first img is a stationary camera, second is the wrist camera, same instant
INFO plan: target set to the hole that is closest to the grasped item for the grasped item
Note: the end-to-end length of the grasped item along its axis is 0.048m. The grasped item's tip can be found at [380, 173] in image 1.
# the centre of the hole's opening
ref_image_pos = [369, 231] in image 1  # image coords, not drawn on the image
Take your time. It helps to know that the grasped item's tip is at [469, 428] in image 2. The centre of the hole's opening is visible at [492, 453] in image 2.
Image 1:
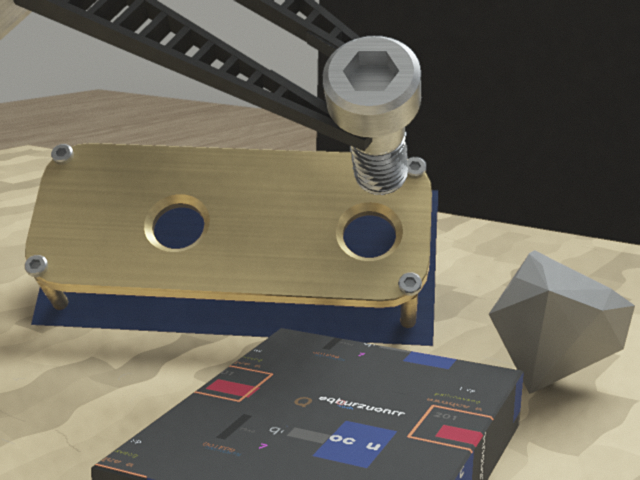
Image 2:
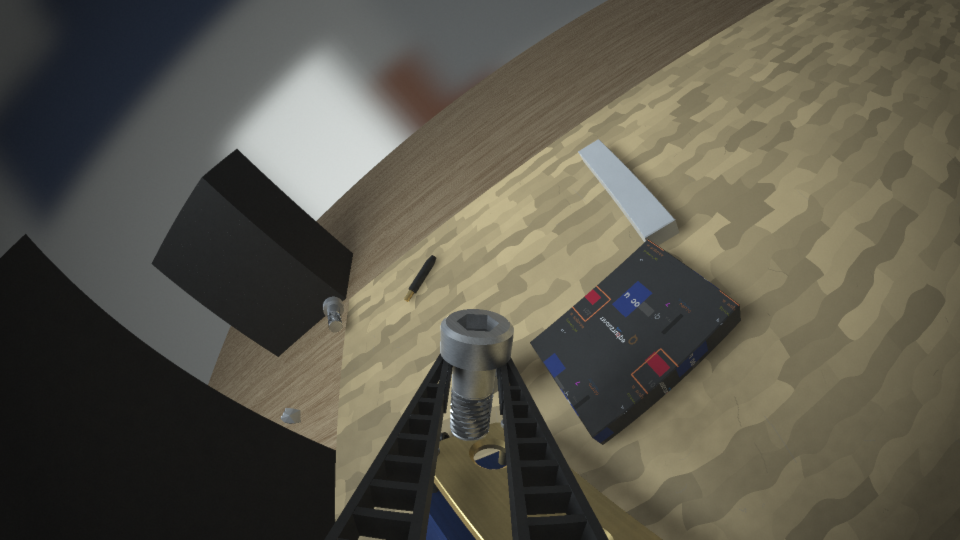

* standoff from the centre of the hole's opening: 16.6 mm
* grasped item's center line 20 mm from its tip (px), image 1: [377, 134]
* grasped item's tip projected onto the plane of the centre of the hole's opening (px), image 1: [381, 201]
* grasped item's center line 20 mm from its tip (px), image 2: [472, 390]
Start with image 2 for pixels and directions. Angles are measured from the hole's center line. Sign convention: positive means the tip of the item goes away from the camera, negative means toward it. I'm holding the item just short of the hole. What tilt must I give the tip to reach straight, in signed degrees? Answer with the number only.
-2
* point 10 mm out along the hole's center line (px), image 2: [494, 436]
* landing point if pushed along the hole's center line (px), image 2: [468, 457]
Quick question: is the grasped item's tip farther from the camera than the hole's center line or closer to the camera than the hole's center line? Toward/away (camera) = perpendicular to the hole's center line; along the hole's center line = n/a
closer
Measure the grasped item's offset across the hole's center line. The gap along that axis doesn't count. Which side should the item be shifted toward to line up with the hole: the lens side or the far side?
the far side
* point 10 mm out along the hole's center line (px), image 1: [368, 214]
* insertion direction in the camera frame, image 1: [0.05, 0.47, 0.88]
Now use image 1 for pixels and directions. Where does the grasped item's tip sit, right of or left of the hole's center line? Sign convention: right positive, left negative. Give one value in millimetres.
3.7
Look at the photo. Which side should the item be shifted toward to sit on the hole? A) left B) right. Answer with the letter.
A
